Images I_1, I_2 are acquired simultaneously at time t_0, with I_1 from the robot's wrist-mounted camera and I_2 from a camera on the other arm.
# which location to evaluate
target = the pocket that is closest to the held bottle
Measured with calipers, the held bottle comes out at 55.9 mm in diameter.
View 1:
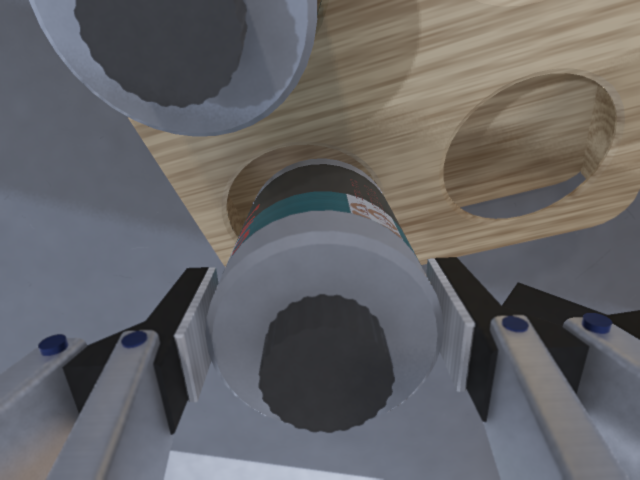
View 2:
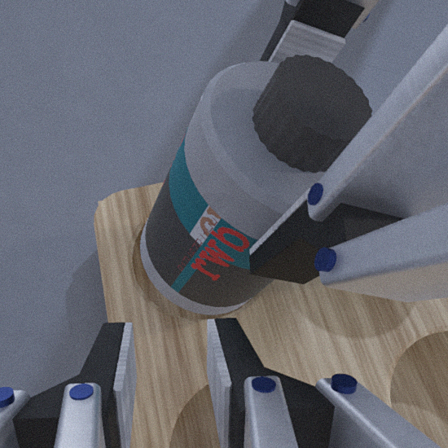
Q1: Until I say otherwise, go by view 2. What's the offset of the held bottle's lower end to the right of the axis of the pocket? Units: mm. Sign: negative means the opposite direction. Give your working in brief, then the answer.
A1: Leading end at (201, 256), pocket at (199, 253)
Gap along the axis ≈ 8.9 mm
Pushed straight in, it lands at (200, 265)
Its miss has a component of 1.1 px to the right
Scale that way ≈ 2.16 px/mm
Offset = 1.1 / 2.16 = 0.5 mm
So: 0.5

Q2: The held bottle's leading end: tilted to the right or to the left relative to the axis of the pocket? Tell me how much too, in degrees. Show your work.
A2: Leading end at (201, 256)
50 mm back along its center line: (254, 187)
If it were straight, that would be at (203, 184)
The difference has a component of 51.6 px to the right
At about 3.07 px/mm, that's 51.6 / 3.07 = 16.8 mm
Its back end leans asin(16.8 / 50) = 20° that way, so its leading end points to the left
So: left, 20°

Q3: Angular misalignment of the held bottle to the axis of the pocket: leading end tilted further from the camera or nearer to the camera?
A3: nearer

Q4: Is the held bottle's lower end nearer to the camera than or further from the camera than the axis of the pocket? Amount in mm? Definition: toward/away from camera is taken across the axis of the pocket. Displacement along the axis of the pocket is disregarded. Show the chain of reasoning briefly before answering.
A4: View 2: leading end at (201, 256), pocket at (199, 253)
View 1: leading end at (320, 227), pocket at (304, 214)
Let g be the gap along the axis, d the offset away from view 2's camera, and s the offset to the right in view 2
s ≈ 0.5 mm
In view 2 it looks -1.1 mm out along the axis: 0.47 g + 0.88 d = -1.1
In view 1 it looks 5.2 mm out along the axis: 0.63 g + 0.01 d - 0.77 s = 5.2
Solving: g = 9.0 mm, d = -6.0 mm
So: nearer, 6.0 mm
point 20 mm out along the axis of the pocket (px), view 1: (305, 248)
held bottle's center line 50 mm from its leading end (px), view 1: (322, 290)
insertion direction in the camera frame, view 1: [-0.05, -0.68, 0.73]
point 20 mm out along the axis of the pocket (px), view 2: (200, 231)
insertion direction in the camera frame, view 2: [0.06, 0.37, 0.93]
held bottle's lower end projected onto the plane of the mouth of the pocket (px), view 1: (319, 212)
